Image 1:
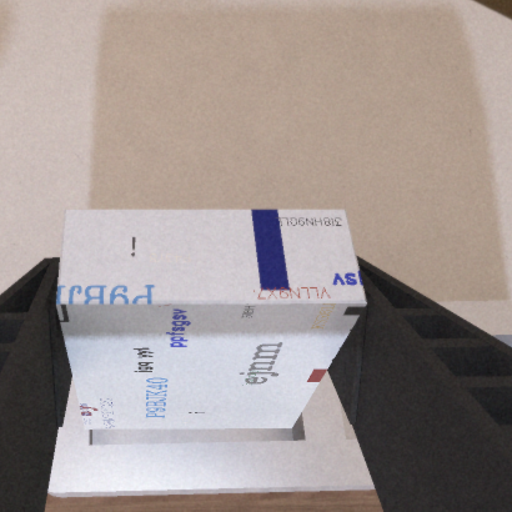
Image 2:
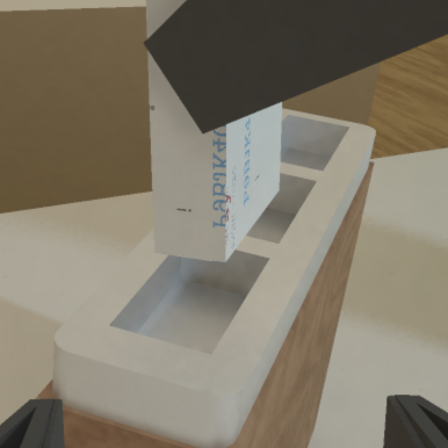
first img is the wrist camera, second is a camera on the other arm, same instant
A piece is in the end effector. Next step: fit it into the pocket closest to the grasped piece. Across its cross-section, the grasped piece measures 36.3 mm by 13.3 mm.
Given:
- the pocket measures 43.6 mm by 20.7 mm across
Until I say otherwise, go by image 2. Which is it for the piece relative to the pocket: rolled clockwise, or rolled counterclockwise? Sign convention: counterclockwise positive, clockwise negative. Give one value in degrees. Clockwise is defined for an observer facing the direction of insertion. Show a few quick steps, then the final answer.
Across its bottom, its midline runs from (189, 216) to (254, 224)
Matched to the pocket, that would run from (188, 216) to (254, 224)
So it's rolled about 1° clockwise
Final answer: -1
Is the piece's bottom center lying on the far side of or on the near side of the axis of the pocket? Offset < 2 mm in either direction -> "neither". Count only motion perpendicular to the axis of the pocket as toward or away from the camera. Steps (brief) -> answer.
Image 2: bottom at (221, 220), pocket at (196, 289)
Image 1: bottom at (186, 391), pocket at (194, 389)
Let g be the gap along the axis, d the offset away from image 2's camera, and s the offset to the right in image 2
s ≈ 3.2 mm
In image 2 it looks 13.8 mm out along the axis: 0.87 g + 0.49 d = 13.8
In image 1 it looks -1.2 mm across the axis (right is positive): 0.8 d + 0.6 s = -1.2
Solving: g = 18.1 mm, d = -3.9 mm
Final answer: Near side
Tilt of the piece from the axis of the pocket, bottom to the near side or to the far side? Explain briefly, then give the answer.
Bottom at (221, 220)
10 mm back along its center line: (221, 171)
If it were straight, that would be at (228, 172)
The difference has a component of 0.6 px to the far side
At about 1.98 px/mm, that's 0.6 / 1.98 = 0.3 mm
Its top leans asin(0.3 / 10) = 2° that way, so its bottom points to the near side
Final answer: Near side
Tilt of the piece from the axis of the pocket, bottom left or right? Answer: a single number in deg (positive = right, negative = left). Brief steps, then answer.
Bottom at (221, 220)
10 mm back along its center line: (221, 171)
If it were straight, that would be at (228, 172)
The difference has a component of 6.5 px left
At about 5.31 px/mm, that's 6.5 / 5.31 = 1.2 mm
Its top leans asin(1.2 / 10) = 7° that way, so its bottom points right
Final answer: +7
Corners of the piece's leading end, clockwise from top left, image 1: (88, 356), (281, 355), (291, 428), (85, 429)
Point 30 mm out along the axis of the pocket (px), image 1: (208, 351)
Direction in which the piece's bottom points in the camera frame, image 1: [-0.01, 0.60, 0.80]
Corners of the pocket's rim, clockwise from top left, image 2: (184, 236), (270, 258), (211, 354), (108, 325)
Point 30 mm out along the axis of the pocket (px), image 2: (213, 153)
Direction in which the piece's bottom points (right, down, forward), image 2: [0.03, 0.89, 0.46]
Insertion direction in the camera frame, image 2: [-0.09, 0.86, 0.50]
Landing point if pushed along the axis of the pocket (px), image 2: (210, 300)
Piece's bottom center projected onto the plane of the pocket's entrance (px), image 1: (181, 410)
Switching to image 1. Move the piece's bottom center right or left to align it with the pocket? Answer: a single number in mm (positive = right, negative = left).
+2.9
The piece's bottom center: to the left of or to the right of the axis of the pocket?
Left
